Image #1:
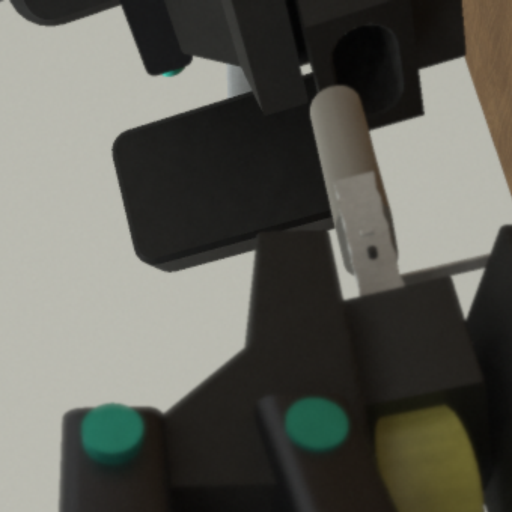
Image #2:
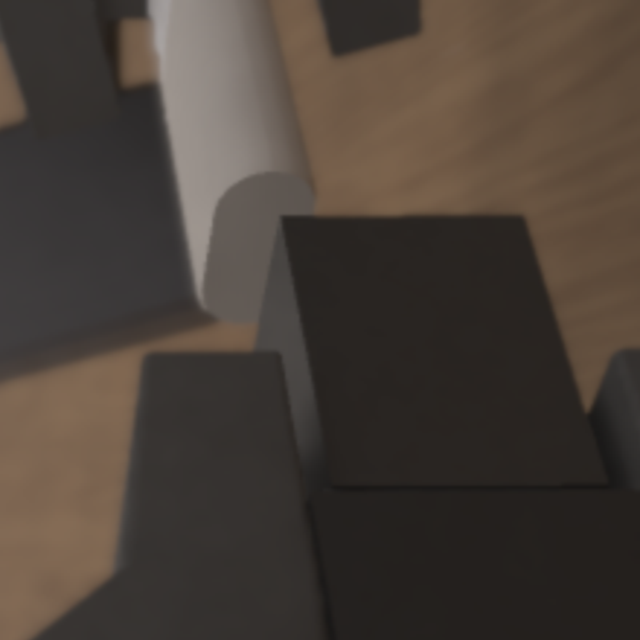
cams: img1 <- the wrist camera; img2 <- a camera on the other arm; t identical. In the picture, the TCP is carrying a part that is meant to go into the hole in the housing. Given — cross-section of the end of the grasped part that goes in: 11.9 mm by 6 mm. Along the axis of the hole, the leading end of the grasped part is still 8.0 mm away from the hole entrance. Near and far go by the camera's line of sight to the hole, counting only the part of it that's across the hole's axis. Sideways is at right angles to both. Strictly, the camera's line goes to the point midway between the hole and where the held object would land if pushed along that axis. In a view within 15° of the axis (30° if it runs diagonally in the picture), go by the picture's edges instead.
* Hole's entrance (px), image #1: (367,73)
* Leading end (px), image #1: (338,123)
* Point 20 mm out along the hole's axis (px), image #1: (400,175)
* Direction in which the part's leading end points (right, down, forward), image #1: [-0.01, -0.77, 0.63]
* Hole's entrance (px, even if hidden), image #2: (366,346)
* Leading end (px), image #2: (256,251)
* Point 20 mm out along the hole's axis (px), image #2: (317,122)
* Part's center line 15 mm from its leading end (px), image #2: (224,93)
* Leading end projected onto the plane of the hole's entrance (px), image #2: (274,347)
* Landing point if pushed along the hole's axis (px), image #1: (327,85)
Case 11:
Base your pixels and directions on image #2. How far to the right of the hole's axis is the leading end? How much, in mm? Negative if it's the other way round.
-4.9
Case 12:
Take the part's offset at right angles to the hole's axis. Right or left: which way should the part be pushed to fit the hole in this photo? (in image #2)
It should be pushed to the right.
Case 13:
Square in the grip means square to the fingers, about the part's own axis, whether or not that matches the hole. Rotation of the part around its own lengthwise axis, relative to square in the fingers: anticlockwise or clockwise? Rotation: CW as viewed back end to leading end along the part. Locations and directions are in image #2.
Anticlockwise
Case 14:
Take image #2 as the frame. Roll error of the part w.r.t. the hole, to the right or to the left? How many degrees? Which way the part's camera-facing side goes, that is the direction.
0 deg
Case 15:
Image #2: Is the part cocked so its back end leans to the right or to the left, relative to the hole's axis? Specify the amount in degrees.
1 deg left
